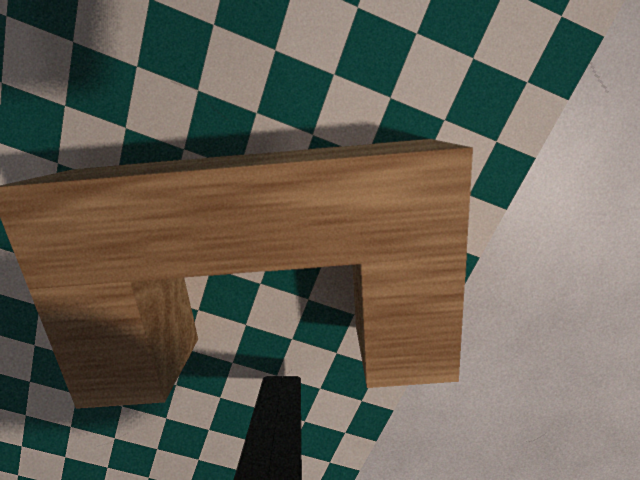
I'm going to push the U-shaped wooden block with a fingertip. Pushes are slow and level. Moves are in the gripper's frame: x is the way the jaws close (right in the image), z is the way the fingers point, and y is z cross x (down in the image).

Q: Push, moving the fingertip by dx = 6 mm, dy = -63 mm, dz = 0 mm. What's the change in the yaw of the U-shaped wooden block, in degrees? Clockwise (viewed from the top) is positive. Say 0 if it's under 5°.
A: -7

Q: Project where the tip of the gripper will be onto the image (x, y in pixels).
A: (300, 183)

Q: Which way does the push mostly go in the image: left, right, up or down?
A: up

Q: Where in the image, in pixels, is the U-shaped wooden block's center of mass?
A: (255, 251)

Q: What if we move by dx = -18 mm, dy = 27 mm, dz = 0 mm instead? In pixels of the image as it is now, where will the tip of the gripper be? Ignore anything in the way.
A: (231, 449)

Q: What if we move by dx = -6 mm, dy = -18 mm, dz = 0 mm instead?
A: (261, 335)
